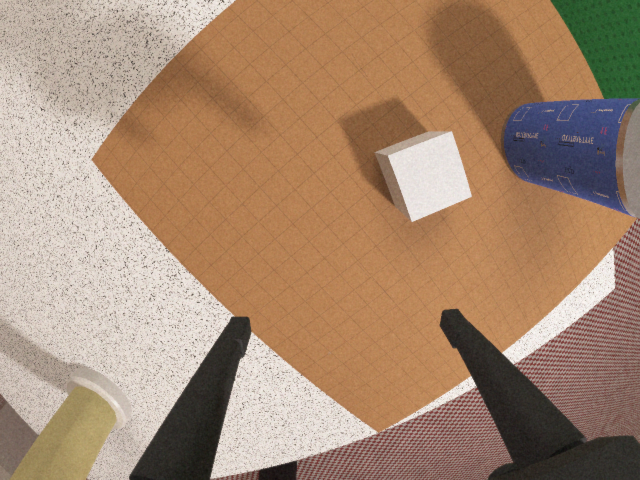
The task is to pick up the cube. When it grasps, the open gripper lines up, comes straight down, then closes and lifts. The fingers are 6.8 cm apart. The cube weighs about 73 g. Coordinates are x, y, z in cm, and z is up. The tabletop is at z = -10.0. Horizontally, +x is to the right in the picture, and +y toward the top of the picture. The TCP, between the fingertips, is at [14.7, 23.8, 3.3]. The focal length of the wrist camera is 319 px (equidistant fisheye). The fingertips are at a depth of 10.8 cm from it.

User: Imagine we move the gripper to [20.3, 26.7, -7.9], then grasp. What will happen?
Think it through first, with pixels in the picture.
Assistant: Open fingertips: [365, 189] and [460, 190]
Their height above the table: 2.1 cm
Way in: clear.
The fingers overlap it by 2.3 cm from their tips.
Width at the pads: 4.6 cm
Once gripped, the pads press on it about 10° from head-on.
Weight: about 73 g
Center of mass: [421, 172], 1.4 cm horizontally from the middle of where it's gripped
The pads can hold that.
Answer: It's held firmly, and lifts cleanly.

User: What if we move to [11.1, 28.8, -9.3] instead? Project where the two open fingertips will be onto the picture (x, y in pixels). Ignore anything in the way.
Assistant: [230, 157] and [328, 153]

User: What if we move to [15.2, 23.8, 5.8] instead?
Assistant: [253, 373] and [481, 358]

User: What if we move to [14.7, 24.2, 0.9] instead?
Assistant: [260, 285] and [422, 281]

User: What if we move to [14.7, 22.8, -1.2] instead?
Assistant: [269, 291] and [406, 287]

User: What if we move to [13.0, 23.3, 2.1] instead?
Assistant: [215, 316] and [387, 314]

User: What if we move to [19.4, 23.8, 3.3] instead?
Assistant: [385, 324] and [539, 308]

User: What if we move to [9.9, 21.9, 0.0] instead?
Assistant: [173, 316] and [309, 319]

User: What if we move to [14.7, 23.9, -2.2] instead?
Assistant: [270, 262] and [403, 259]
